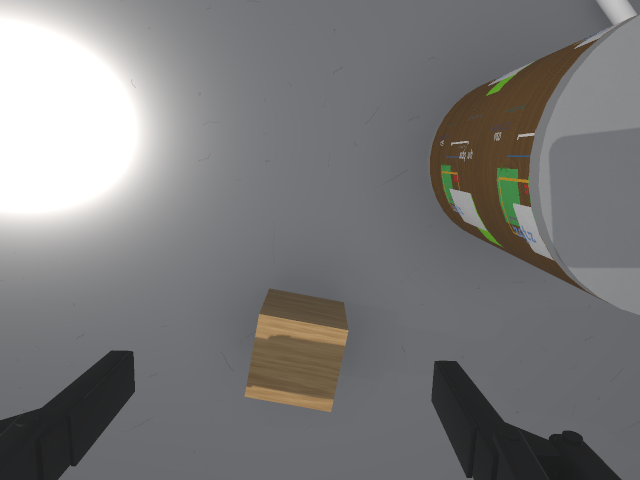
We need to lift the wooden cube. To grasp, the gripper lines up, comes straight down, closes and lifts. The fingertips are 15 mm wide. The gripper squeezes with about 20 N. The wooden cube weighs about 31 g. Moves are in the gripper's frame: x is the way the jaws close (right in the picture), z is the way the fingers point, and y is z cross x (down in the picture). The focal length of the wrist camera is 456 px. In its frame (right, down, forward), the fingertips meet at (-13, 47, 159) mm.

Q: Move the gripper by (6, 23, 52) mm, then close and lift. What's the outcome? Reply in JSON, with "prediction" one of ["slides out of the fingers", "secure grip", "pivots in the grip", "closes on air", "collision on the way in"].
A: {"prediction": "secure grip"}
